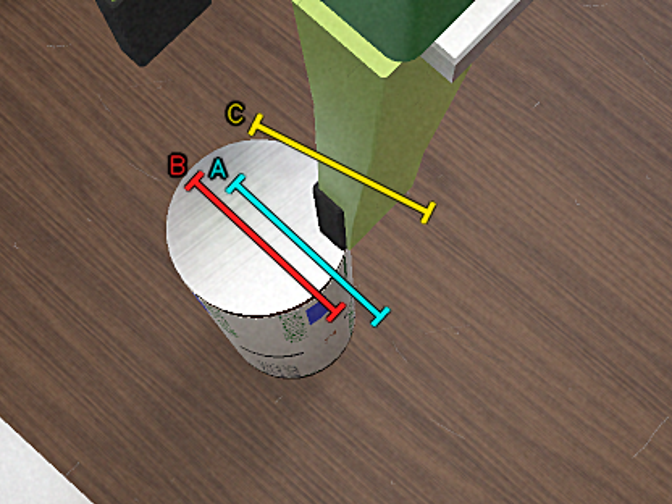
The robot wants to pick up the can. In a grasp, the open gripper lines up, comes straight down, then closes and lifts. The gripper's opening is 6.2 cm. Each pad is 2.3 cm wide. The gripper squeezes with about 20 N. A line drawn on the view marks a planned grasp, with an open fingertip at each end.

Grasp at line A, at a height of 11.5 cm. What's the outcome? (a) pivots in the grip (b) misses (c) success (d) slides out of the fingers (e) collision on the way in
e
